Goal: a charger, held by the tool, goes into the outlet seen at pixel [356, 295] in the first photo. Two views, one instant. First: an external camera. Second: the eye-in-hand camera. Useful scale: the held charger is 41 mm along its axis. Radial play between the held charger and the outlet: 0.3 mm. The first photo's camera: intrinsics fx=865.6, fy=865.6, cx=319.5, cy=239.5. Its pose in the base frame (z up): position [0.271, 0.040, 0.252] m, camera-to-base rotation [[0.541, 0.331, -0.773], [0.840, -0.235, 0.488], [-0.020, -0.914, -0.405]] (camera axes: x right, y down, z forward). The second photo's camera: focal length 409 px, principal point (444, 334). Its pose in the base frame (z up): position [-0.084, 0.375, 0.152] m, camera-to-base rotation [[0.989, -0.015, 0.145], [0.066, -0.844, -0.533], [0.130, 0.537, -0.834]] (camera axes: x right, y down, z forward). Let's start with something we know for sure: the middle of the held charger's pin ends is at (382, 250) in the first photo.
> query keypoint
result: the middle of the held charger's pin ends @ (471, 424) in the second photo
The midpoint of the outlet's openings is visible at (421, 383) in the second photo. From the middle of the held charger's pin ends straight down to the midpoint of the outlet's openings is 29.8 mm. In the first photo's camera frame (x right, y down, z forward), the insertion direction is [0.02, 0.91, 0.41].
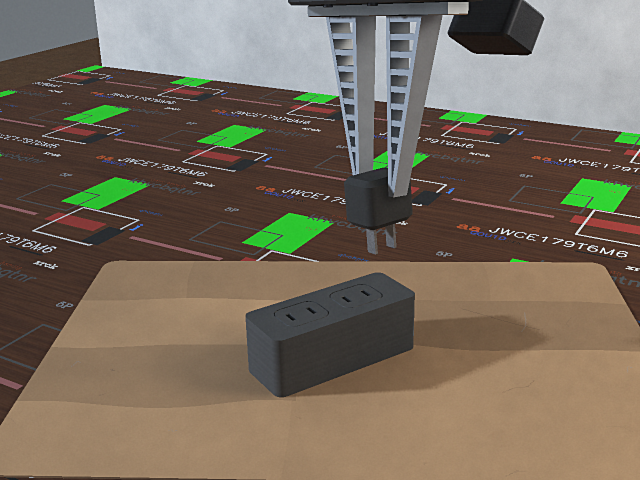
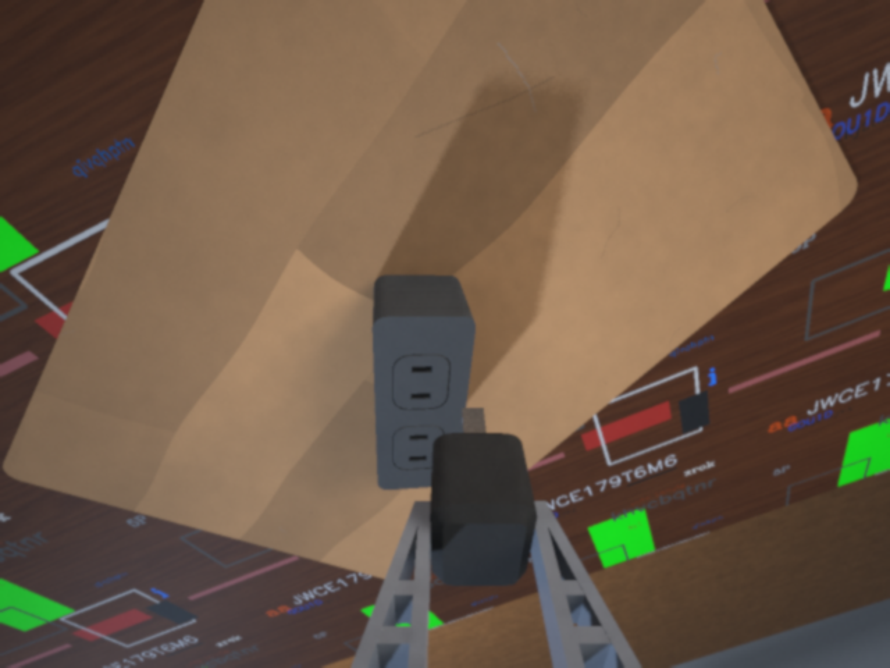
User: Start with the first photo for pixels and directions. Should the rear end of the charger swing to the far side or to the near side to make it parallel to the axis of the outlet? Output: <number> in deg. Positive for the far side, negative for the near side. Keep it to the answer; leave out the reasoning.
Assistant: -6
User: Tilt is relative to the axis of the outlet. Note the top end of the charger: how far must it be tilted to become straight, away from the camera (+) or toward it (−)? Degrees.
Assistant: -6°
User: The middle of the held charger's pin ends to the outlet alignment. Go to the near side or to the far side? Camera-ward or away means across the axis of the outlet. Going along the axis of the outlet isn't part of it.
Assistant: far side
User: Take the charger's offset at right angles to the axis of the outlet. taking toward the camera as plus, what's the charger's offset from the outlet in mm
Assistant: +5.8 mm
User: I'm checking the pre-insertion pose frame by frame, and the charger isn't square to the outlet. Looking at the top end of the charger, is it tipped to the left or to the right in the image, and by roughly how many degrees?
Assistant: To the left, about 4°
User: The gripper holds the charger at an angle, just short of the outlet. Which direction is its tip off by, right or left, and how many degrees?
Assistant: Right, 4 degrees
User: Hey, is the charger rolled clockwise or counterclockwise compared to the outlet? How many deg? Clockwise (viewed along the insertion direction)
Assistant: counterclockwise, 4 degrees
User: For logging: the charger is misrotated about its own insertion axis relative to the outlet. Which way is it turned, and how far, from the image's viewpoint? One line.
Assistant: counterclockwise 4 degrees
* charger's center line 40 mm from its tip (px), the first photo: (376, 175)
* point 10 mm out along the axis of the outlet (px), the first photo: (356, 279)
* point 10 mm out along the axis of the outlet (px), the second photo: (423, 401)
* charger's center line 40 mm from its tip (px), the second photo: (481, 553)
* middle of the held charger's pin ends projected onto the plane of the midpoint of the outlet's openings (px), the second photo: (456, 365)
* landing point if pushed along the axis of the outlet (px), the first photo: (381, 300)
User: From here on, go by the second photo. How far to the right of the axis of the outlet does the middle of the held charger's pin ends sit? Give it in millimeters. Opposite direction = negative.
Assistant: 14.1
